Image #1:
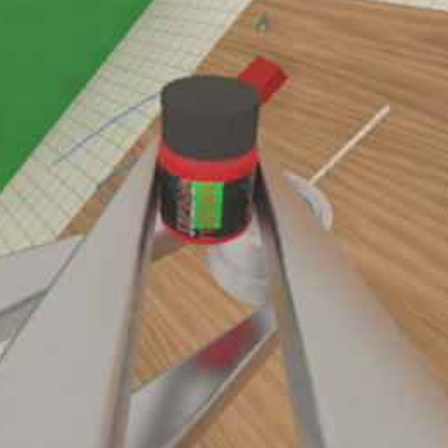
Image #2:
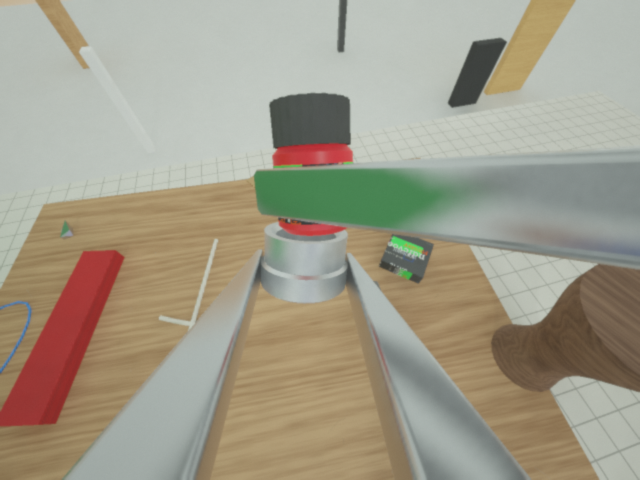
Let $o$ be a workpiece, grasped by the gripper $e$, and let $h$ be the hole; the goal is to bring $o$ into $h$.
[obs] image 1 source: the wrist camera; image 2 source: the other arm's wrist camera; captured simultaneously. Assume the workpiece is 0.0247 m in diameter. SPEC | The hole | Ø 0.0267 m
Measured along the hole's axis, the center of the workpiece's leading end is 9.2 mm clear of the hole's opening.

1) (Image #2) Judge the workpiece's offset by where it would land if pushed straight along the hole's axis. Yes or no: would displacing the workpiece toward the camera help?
No
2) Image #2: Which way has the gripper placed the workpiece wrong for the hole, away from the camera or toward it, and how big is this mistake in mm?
Toward the camera, 27 mm.
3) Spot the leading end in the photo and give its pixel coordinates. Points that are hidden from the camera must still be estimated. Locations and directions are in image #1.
(205, 219)
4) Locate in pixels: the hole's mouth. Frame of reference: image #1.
(274, 205)
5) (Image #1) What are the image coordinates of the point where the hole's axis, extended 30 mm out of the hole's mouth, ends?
(290, 126)
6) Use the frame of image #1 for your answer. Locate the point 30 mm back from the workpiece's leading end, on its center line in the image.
(209, 120)
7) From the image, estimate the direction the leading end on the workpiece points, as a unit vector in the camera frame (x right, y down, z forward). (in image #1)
[-0.05, 0.90, 0.44]
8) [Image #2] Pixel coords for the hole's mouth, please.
(306, 230)
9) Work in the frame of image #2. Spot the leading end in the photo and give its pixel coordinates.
(316, 227)
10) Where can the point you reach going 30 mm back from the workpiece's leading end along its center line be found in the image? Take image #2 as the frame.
(311, 129)
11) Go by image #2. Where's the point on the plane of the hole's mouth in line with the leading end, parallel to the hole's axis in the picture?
(314, 253)
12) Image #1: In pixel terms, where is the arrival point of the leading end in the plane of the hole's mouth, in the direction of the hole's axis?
(203, 242)
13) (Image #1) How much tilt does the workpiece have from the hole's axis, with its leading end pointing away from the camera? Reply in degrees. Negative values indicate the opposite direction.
-6
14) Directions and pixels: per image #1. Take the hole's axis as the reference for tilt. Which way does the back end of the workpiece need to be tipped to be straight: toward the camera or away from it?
The back end needs to be tipped toward the camera.
